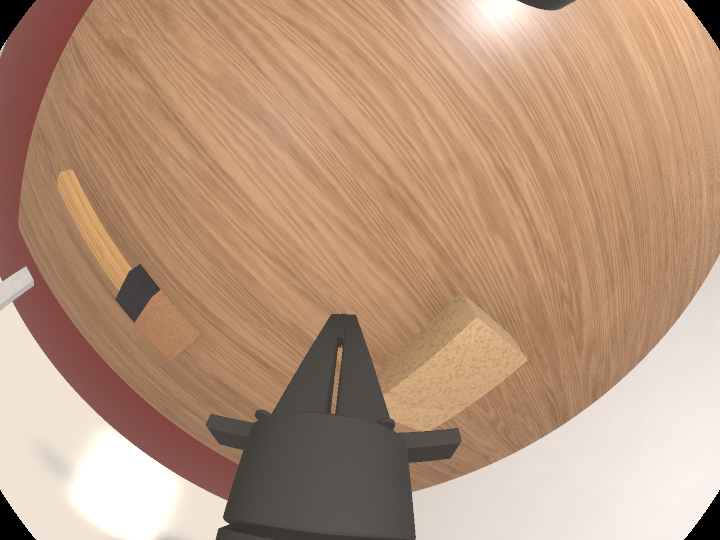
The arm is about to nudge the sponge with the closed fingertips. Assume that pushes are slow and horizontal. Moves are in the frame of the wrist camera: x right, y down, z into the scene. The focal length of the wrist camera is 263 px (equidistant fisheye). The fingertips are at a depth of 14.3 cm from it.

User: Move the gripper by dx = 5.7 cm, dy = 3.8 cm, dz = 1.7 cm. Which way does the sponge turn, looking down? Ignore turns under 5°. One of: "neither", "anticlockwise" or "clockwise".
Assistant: neither

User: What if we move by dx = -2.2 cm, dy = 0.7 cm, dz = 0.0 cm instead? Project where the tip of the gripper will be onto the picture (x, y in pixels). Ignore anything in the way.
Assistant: (305, 329)

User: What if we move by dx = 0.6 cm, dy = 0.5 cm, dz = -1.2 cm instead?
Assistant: (353, 332)

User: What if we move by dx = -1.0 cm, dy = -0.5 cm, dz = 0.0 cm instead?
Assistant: (325, 309)
